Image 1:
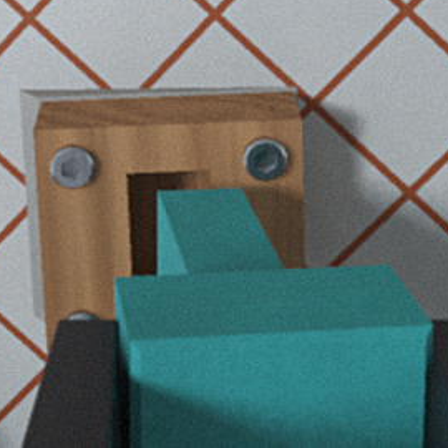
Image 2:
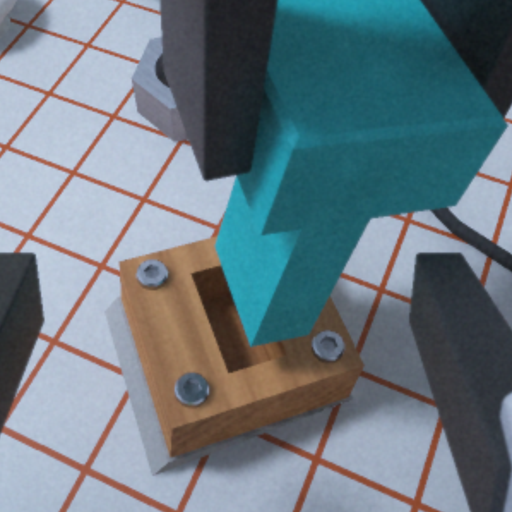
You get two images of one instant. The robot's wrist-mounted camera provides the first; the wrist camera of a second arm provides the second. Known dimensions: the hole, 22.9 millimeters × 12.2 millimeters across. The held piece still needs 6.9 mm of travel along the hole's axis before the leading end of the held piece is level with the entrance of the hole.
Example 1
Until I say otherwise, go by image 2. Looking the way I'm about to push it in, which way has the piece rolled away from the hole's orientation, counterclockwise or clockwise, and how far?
Clockwise, 2.4°.
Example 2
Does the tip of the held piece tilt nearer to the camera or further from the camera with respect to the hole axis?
nearer
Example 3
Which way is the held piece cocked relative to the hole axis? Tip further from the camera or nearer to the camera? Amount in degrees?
3.8° nearer
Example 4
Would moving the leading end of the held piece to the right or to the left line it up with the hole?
left
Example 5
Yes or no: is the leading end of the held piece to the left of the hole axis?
no
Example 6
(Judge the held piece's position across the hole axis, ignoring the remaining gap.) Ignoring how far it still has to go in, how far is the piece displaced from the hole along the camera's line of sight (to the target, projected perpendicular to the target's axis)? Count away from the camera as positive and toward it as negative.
+1.8 mm
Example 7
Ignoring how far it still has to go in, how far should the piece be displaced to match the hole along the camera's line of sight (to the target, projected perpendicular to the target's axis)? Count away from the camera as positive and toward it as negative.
-1.8 mm
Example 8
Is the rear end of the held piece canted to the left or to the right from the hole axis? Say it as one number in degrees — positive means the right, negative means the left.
5.9
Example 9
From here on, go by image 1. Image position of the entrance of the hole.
(171, 245)
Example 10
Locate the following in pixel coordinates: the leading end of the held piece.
(198, 263)
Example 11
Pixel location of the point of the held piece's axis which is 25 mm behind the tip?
(226, 334)
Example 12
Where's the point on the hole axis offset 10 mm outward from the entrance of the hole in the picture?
(171, 271)
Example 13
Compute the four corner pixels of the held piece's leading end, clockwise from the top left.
(162, 194), (235, 191), (233, 331), (162, 335)
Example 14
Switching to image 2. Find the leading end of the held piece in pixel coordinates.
(259, 291)
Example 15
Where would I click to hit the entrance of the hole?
(237, 313)
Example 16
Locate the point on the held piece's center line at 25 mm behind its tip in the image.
(291, 212)
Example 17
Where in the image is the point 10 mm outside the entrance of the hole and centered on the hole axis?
(242, 287)
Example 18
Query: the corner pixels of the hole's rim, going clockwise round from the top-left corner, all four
(190, 273), (245, 258), (287, 355), (228, 373)
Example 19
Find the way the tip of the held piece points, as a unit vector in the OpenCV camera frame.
[-0.21, 0.66, 0.73]
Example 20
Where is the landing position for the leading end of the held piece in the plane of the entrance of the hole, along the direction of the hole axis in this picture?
(255, 308)
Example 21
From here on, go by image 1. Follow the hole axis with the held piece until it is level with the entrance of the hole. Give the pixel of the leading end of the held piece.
(197, 246)
